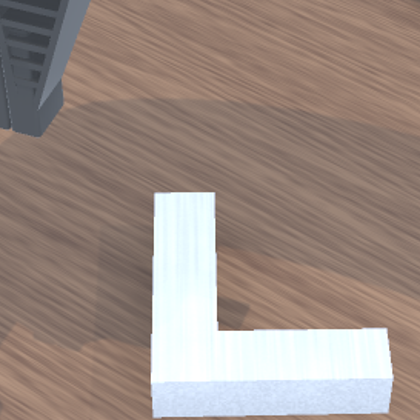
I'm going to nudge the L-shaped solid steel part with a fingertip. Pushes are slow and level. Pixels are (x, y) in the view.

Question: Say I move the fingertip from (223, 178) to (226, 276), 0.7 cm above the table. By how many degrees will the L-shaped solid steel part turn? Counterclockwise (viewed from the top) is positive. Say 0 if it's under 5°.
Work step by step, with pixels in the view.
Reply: In the view, it goes mostly down.
The center of mass is at (229, 326). Projected to the push's height, it's at (229, 331).
The push's line passes through the center of mass.
Pushing down, through the center of mass, slides it with almost no turn.
Answer: 0
